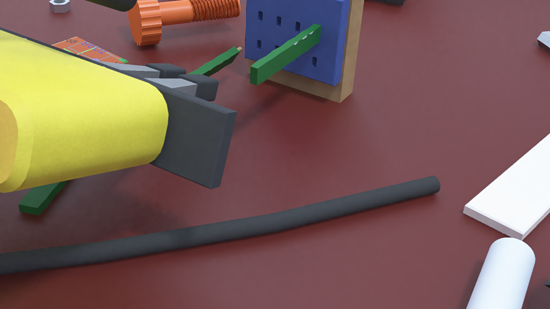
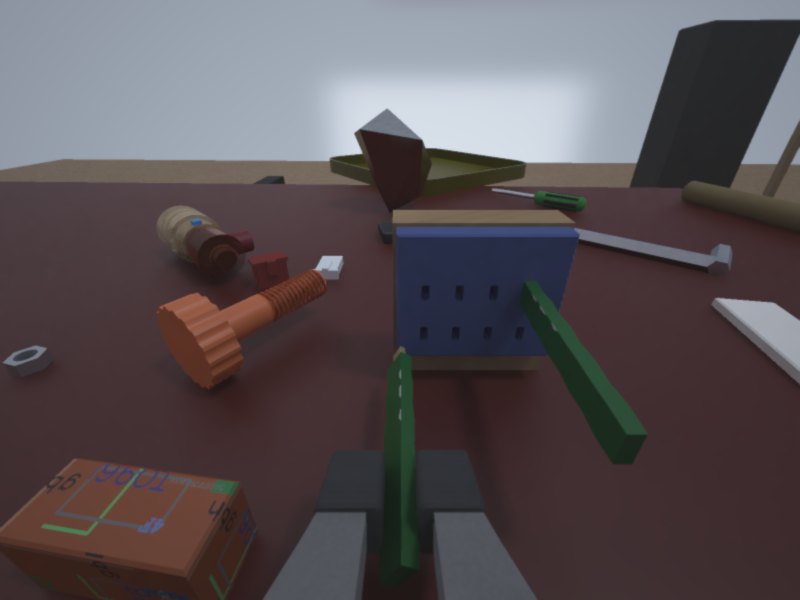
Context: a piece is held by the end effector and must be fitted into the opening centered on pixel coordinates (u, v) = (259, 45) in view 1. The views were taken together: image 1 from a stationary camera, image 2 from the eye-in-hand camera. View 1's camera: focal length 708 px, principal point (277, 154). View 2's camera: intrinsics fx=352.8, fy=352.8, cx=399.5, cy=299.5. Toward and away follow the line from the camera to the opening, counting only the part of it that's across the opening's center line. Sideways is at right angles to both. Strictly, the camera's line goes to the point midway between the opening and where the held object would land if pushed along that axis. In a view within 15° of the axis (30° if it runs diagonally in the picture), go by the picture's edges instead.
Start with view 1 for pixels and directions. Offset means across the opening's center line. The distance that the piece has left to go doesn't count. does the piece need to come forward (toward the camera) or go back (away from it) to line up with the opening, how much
forward, 7.4 mm
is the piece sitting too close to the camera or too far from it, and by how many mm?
too far from the camera, 7.4 mm
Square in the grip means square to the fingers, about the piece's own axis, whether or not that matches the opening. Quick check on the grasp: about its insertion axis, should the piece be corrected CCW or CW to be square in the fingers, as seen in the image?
CCW
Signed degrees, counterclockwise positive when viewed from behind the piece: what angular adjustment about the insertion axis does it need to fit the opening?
+29.8
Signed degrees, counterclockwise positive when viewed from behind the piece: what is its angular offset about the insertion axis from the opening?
-29.8
